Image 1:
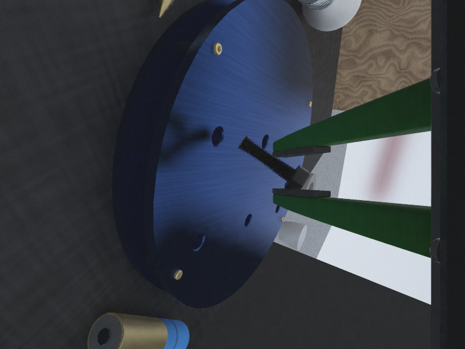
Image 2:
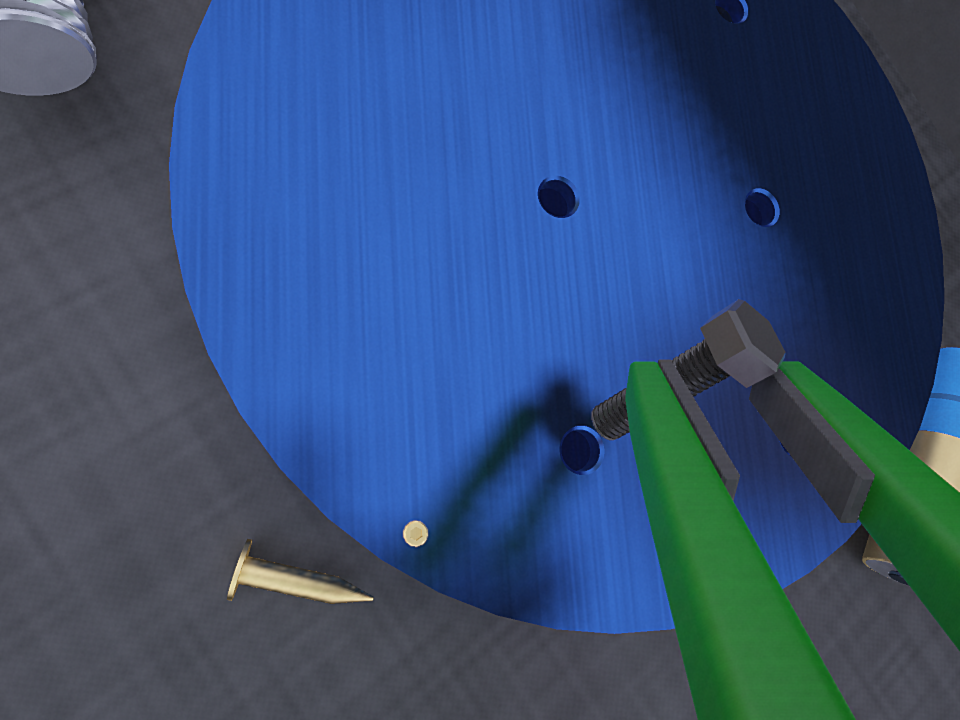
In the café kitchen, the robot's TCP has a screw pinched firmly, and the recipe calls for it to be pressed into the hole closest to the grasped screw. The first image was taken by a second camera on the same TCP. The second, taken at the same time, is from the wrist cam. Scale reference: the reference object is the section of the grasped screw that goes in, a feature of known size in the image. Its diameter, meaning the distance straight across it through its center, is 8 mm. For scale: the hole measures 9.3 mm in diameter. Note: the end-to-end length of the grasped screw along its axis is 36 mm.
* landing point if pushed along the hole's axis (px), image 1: (223, 137)
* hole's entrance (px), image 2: (582, 450)
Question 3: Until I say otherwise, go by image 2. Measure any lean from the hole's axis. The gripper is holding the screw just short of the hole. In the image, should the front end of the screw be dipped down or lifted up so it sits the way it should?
up
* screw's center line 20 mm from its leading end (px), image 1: (275, 164)
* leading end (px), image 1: (242, 142)
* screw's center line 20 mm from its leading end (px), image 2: (682, 378)
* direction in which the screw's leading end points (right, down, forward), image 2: [-0.57, 0.50, 0.66]
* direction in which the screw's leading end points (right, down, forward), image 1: [-0.82, -0.57, 0.05]
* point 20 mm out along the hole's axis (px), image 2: (627, 448)
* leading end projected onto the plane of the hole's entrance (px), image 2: (580, 426)
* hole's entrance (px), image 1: (218, 136)
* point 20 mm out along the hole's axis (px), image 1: (252, 144)
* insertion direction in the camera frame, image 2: [-0.26, 0.18, 0.95]
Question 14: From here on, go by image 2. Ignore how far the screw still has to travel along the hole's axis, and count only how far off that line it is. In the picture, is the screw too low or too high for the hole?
It's too high in the picture.
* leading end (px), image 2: (604, 423)
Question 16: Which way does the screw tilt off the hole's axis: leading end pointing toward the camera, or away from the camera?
toward
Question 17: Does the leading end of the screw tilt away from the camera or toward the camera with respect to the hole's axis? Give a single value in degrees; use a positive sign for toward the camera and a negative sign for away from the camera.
24.6
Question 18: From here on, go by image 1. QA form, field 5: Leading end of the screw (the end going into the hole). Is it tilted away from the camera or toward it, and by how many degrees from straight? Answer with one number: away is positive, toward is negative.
-23.1°
